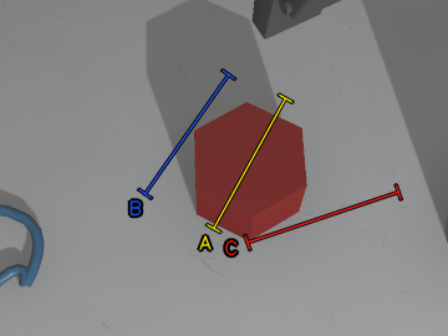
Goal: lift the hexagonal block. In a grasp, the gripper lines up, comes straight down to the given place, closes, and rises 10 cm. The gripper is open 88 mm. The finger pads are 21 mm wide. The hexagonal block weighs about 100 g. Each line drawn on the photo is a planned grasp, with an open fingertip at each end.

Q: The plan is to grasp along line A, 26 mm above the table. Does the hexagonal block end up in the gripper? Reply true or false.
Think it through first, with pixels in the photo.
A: Open fingertips: [213, 228] and [285, 98]
Way in: clear.
The fingers overlap it by 13 mm from their tips.
Width at the pads: 57 mm
Once gripped, the pads press on it head-on.
Weight: about 100 g
Center of mass: [247, 172], 1 mm horizontally from the middle of where it's gripped
The pads can hold that.
Answer: true
